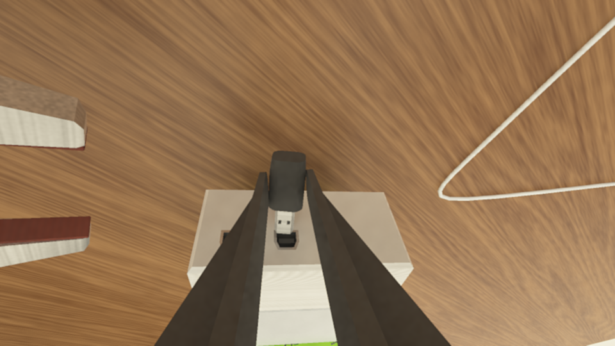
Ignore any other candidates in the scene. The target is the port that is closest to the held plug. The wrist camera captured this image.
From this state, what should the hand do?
Tilt the held plug's tail end 18° to the near side, pivoting on its leading end. Turn it 7° counterclockwise, as seen from its tail end. Move the held plug 1.6 mm right and 4.4 mm to the near side. Then slide it straight in.
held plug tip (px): [283, 228]
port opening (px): [286, 239]
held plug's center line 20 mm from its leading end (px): [286, 186]
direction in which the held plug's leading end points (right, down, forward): [-0.09, 0.91, 0.41]
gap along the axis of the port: 1.3 mm
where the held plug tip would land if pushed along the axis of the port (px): [283, 230]
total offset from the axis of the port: 4.7 mm
